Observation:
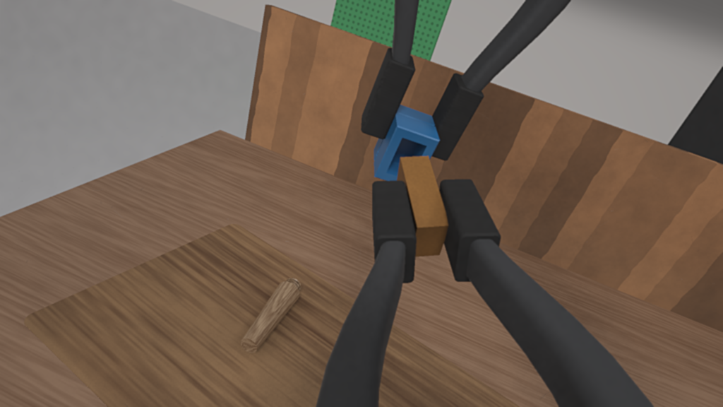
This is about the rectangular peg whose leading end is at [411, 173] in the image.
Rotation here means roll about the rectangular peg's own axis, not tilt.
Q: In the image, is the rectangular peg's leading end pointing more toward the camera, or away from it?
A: away
